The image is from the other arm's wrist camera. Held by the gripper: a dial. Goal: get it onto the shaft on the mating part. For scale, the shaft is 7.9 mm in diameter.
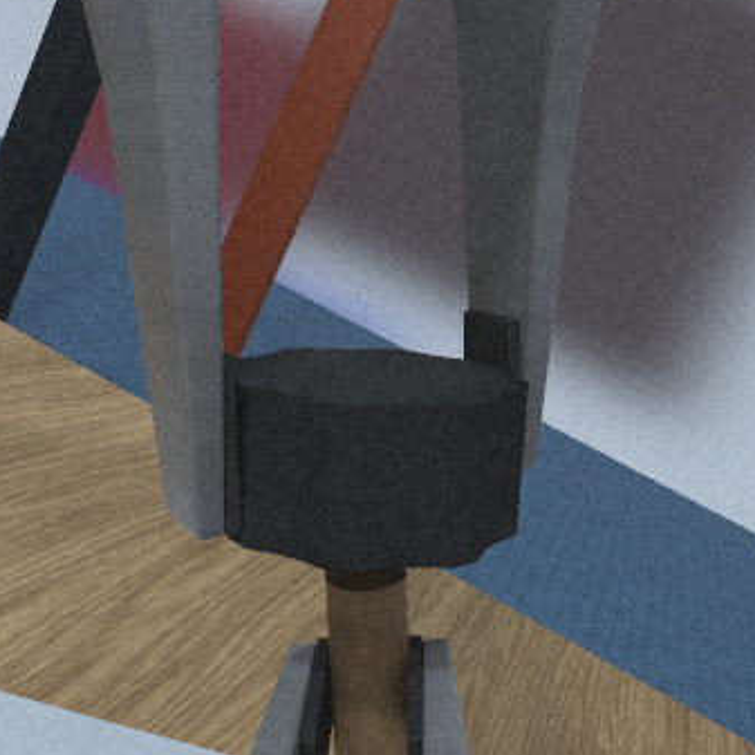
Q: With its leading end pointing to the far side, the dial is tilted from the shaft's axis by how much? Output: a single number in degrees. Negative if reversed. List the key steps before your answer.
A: Leading end at (368, 518)
10 mm back along its center line: (373, 417)
If it were straight, that would be at (363, 418)
The difference has a component of 1.3 px to the far side
At about 2.93 px/mm, that's 1.3 / 2.93 = 0.4 mm
Its back end leans asin(0.4 / 10) = 2° that way, so its leading end points to the near side
=> -2
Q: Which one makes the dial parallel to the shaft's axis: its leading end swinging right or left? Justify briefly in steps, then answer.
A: Leading end at (368, 518)
10 mm back along its center line: (373, 417)
If it were straight, that would be at (363, 418)
The difference has a component of 9.9 px right
At about 10.67 px/mm, that's 9.9 / 10.67 = 0.9 mm
Its back end leans asin(0.9 / 10) = 5° that way, so its leading end points left
=> right
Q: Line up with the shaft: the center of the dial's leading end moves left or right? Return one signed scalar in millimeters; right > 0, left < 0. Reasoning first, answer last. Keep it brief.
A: Leading end at (368, 518), shaft at (365, 573)
Gap along the axis ≈ 5.6 mm
Pushed straight on, it lands at (370, 573)
Its miss has a component of 4.8 px right
Scale that way ≈ 10.33 px/mm
Offset = 4.8 / 10.33 = 0.5 mm
=> -0.5
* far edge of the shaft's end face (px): (365, 556)
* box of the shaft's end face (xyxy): [325, 556, 405, 591]
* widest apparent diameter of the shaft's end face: 81 px
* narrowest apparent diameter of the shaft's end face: 34 px
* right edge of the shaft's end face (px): (406, 570)
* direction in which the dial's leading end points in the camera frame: [-0.06, 0.98, 0.17]
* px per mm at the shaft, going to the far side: 4.4
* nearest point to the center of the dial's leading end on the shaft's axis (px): (363, 518)
